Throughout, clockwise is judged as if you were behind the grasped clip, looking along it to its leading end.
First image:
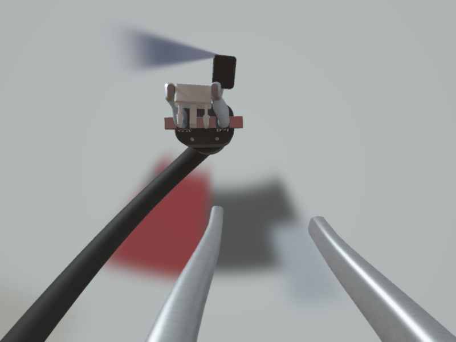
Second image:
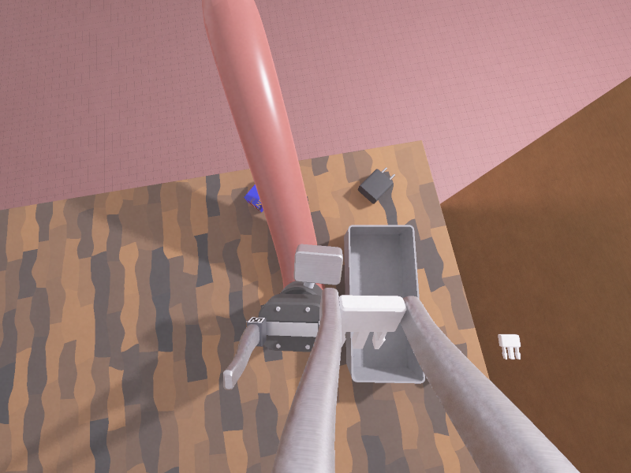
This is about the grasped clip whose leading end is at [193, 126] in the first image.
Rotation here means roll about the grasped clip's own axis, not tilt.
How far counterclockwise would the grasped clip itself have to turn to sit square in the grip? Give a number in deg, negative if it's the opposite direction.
-6
